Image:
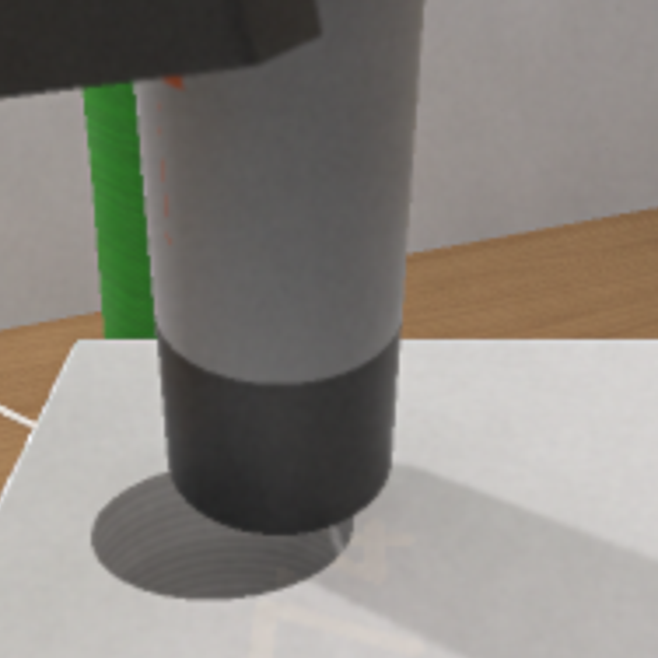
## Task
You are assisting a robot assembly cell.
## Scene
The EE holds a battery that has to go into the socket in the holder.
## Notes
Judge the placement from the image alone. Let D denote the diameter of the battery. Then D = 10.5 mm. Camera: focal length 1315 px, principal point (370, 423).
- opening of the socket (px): (223, 525)
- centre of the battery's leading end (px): (280, 459)
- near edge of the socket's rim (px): (223, 599)
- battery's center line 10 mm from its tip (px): (279, 287)
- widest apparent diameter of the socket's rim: 262 px
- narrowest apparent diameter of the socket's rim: 137 px
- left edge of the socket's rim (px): (91, 532)
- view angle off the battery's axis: 46°
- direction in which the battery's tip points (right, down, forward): [-0.04, 0.74, 0.67]
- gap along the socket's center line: 1.4 mm
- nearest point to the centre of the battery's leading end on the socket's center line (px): (221, 498)
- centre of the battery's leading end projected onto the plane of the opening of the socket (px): (281, 485)
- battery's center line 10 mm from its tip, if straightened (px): (273, 258)
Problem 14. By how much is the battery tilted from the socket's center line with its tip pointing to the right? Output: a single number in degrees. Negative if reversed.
-1
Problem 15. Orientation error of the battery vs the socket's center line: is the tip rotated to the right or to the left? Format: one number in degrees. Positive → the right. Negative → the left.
-1
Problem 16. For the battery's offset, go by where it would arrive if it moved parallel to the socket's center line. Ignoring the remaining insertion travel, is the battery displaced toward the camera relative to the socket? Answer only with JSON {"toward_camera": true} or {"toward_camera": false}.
{"toward_camera": false}
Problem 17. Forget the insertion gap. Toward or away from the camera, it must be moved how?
Toward the camera
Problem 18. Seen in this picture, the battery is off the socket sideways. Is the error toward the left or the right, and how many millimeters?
Toward the right, 2.8 mm
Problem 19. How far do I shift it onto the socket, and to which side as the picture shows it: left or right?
2.8 mm to the left
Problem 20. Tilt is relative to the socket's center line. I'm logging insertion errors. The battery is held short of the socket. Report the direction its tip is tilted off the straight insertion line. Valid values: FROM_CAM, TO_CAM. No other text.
FROM_CAM
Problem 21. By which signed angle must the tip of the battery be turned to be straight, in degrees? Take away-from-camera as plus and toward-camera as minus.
-15°
